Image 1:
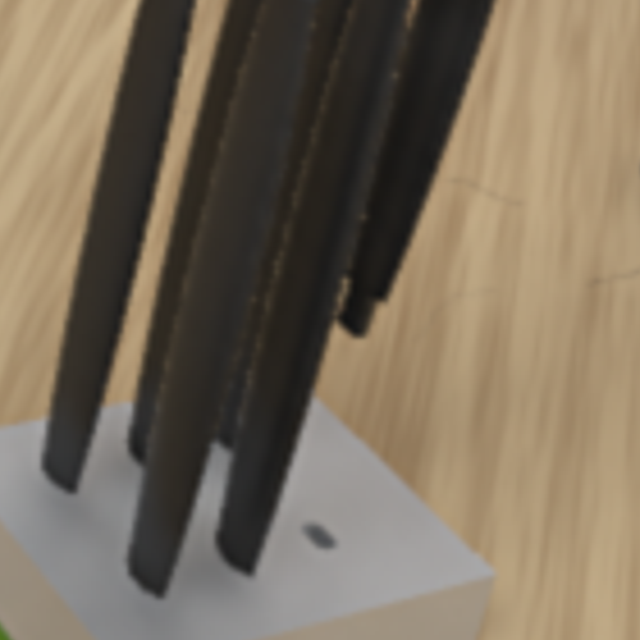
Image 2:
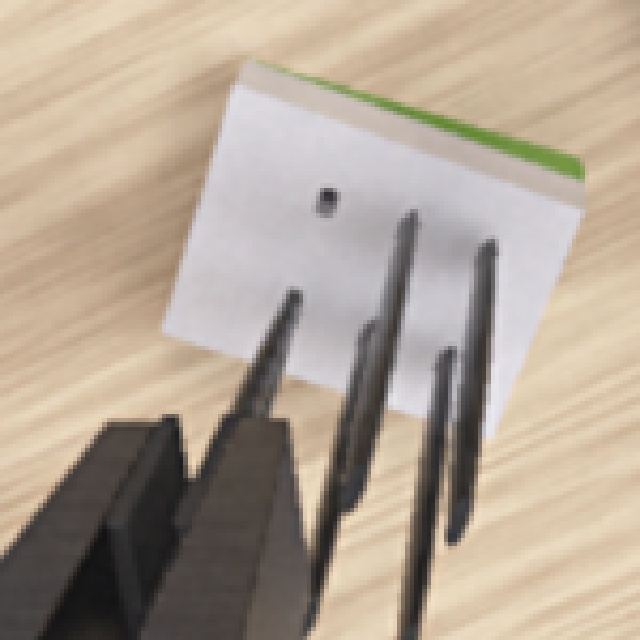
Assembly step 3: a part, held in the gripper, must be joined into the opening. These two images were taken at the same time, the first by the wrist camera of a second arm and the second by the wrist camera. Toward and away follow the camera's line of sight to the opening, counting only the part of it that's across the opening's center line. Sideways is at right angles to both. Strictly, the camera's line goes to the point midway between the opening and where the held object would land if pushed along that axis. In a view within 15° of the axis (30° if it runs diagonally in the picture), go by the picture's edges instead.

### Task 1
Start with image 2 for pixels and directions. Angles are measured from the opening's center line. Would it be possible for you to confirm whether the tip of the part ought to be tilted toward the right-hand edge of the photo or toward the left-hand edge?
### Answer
It ought to be tilted toward the left-hand edge.

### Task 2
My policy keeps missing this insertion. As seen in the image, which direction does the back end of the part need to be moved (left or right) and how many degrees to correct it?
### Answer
Right, 3 degrees

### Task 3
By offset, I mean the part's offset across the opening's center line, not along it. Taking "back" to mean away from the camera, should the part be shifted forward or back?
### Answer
forward

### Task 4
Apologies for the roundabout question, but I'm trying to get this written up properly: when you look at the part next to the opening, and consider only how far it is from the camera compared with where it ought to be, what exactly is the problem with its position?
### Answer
It's too far from the camera

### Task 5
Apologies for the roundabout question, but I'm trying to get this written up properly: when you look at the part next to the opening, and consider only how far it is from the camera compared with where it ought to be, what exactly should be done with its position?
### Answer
Move it closer to the camera
